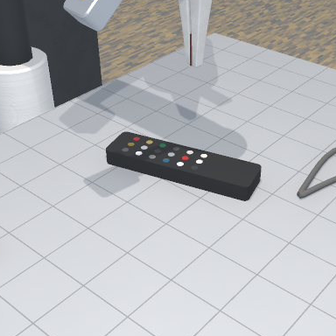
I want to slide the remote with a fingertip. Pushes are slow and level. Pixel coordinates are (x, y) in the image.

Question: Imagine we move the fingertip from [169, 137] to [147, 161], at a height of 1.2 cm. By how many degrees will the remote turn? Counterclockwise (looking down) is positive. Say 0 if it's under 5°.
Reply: 27
